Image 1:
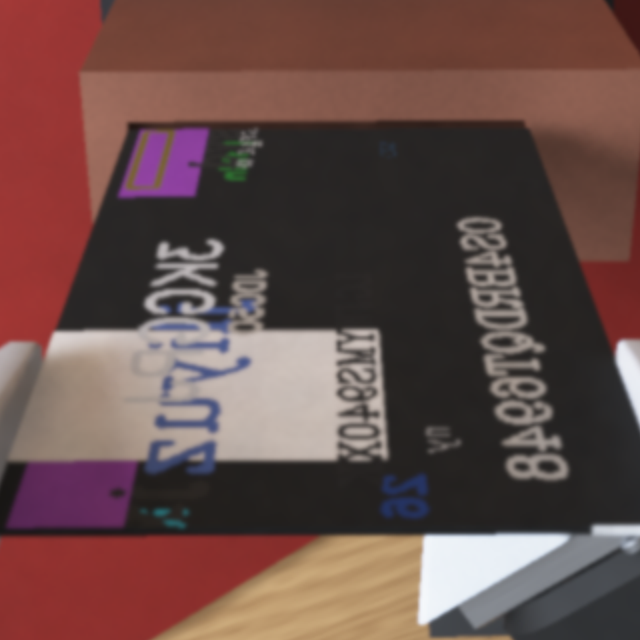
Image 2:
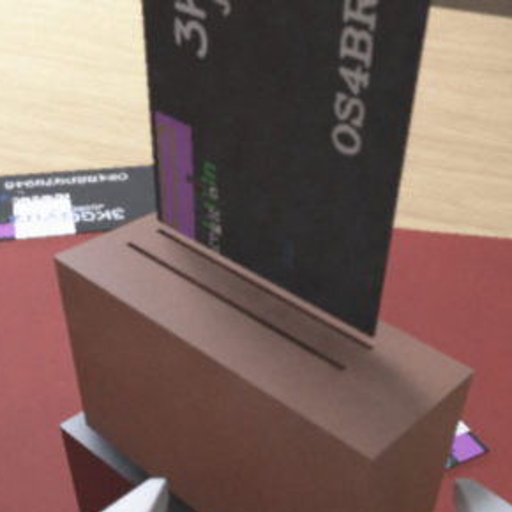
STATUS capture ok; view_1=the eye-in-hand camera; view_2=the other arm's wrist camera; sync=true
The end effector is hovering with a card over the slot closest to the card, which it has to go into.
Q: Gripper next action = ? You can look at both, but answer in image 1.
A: It's lined up and straight, so push it straight in.
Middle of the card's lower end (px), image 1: [328, 131]
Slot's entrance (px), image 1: [327, 125]
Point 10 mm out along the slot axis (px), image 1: [327, 153]
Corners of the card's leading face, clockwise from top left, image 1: [138, 129], [519, 127], [518, 133], [138, 135]
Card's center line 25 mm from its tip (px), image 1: [328, 208]
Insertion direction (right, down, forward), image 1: [0.00, -0.44, 0.90]
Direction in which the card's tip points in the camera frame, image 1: [0.00, -0.43, 0.90]
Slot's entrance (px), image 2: [255, 284]
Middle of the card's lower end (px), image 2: [256, 274]
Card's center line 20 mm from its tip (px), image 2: [259, 170]
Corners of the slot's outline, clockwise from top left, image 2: [157, 232], [163, 230], [370, 345], [365, 348]
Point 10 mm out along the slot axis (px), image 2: [256, 236]
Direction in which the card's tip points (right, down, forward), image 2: [-0.07, 0.72, 0.69]
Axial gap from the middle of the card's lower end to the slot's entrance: 2.2 mm
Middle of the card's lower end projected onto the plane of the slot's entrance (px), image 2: [256, 284]
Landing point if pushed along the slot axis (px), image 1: [328, 125]
